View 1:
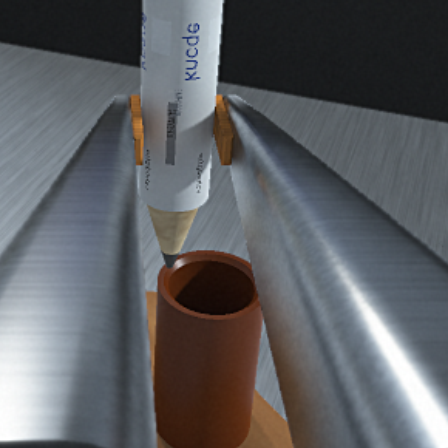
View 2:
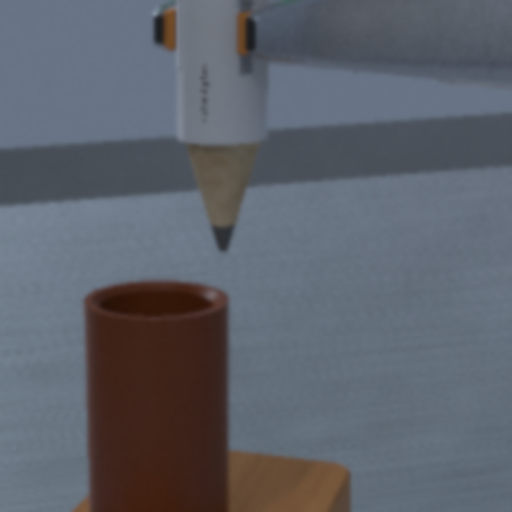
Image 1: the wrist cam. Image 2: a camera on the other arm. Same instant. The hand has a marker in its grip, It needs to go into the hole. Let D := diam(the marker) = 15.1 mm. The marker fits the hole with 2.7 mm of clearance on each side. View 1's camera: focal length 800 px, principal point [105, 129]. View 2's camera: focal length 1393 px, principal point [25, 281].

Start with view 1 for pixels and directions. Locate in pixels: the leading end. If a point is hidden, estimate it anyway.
[169, 266]
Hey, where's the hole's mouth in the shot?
[211, 282]
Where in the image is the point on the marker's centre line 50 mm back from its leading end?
[179, 63]
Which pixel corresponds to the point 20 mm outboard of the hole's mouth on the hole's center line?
[217, 213]
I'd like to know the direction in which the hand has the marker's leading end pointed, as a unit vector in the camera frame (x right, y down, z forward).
[0.00, 0.88, 0.47]
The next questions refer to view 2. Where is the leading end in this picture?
[223, 251]
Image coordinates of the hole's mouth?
[156, 298]
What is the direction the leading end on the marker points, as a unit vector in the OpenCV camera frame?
[0.04, 0.97, 0.25]
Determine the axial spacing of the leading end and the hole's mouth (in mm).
9.5 mm
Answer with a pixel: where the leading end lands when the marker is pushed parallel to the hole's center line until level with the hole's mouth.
[223, 304]
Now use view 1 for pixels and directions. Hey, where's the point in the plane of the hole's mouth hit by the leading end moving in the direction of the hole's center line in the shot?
[168, 299]
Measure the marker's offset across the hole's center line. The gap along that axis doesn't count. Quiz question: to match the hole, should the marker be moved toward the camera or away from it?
Away from it
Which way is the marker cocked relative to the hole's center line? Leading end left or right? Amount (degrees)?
0°
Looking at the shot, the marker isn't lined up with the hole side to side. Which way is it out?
Left
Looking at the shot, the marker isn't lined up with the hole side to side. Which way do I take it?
Right
